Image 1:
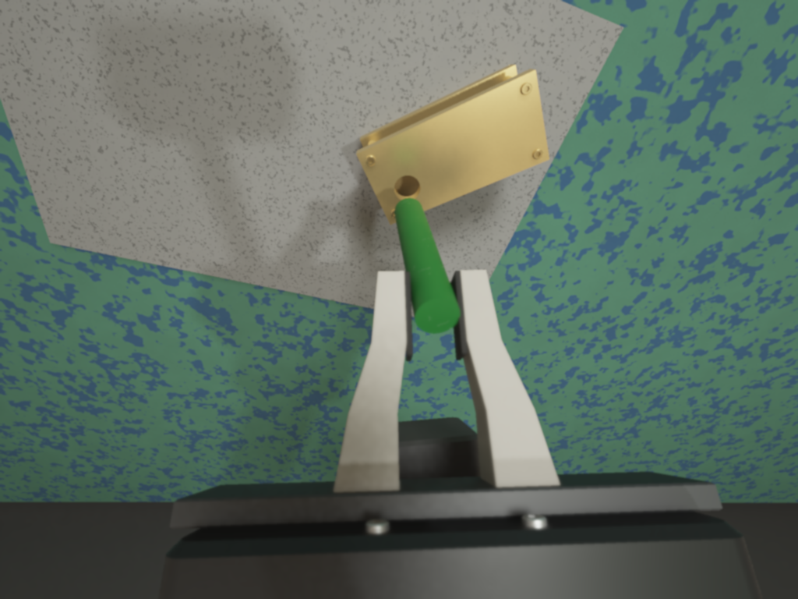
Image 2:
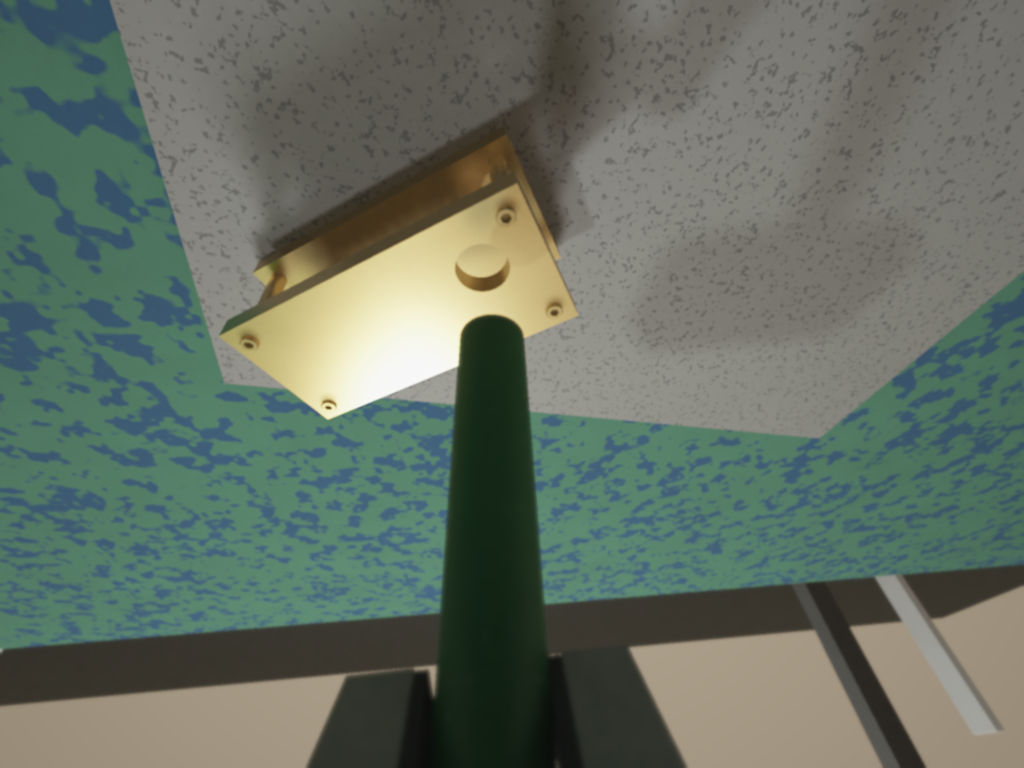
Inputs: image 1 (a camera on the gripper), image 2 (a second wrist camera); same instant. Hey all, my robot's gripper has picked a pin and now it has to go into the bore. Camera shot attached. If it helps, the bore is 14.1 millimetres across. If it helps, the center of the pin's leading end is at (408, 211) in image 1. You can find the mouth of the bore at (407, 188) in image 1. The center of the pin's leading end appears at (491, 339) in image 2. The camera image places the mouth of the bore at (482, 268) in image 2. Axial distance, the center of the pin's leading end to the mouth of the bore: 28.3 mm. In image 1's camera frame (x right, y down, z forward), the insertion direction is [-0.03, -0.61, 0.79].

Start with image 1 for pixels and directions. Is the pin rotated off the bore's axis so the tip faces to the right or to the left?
Left
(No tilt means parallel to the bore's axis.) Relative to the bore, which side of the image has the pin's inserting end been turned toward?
Left
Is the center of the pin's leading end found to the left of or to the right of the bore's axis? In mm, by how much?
1 mm left
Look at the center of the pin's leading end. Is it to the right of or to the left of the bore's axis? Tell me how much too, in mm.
1 mm left
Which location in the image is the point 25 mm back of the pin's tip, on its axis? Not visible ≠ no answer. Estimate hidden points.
(415, 235)
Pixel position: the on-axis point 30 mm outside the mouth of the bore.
(410, 211)
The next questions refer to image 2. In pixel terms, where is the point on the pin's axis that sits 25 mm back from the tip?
(492, 436)
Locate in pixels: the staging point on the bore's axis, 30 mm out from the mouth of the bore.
(488, 348)
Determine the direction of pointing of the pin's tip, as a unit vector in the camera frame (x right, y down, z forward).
[-0.03, -0.74, 0.67]
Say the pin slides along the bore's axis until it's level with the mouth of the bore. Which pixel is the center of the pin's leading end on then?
(485, 265)
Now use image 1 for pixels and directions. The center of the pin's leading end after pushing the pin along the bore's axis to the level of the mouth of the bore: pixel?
(405, 190)
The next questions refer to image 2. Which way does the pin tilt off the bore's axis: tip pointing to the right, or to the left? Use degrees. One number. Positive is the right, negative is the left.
3
